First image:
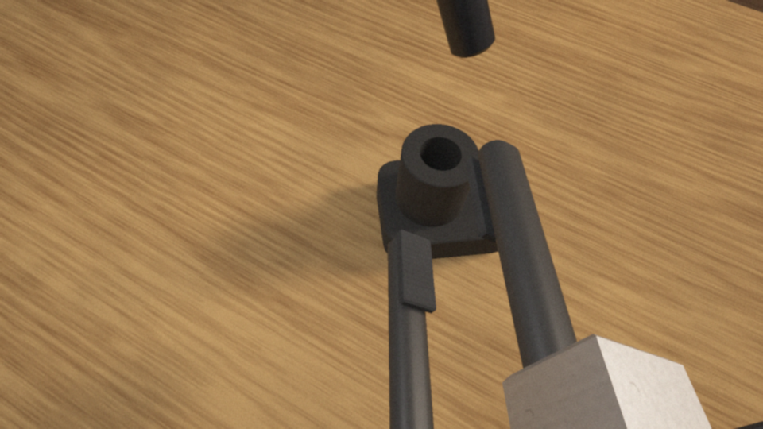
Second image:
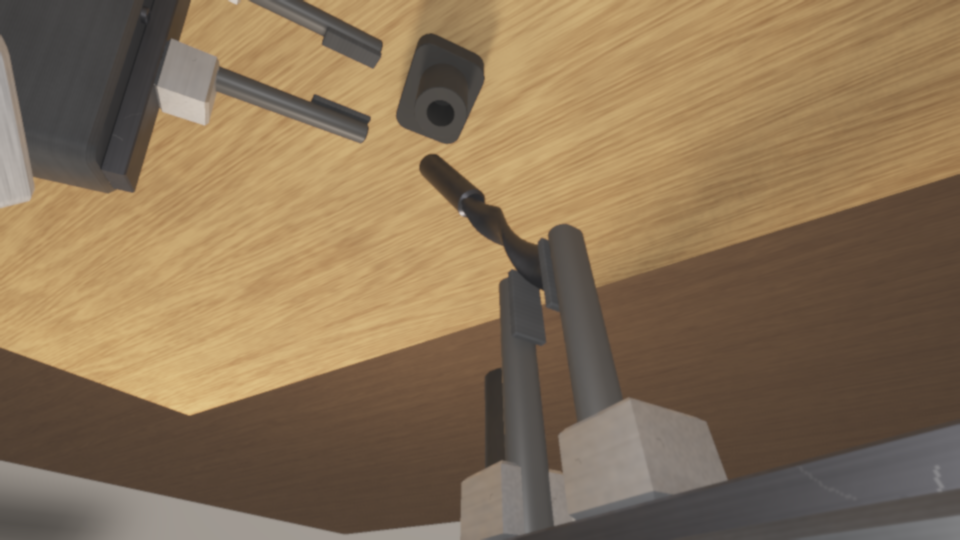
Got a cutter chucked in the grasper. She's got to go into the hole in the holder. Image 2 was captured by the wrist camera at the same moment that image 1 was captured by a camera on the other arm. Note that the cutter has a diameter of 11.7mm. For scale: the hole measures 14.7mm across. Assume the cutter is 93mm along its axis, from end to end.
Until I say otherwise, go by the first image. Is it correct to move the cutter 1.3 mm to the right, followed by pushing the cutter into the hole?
Not yet. That move goes the wrong way. Tilt the cutter's back end 28° to the right and 12° toward the viewer, pivoting on its leading end. Move the cutter 1.3 mm to the left. Then slide it straight in.
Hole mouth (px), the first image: (440, 153)
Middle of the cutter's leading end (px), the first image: (473, 48)
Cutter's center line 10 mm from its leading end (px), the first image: (464, 10)
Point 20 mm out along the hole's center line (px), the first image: (451, 114)
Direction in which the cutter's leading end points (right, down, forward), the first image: [0.35, 0.71, 0.61]
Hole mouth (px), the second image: (440, 113)
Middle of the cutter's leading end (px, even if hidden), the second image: (430, 165)
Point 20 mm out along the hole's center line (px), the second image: (437, 134)
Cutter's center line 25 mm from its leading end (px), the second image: (454, 187)
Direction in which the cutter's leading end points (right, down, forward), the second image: [-0.47, -0.54, 0.70]
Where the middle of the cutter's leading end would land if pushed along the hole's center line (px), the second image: (437, 113)
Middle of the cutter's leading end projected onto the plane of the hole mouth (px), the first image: (443, 156)
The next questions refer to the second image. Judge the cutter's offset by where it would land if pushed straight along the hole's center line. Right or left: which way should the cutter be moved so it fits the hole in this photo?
right
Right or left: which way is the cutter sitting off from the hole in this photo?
left
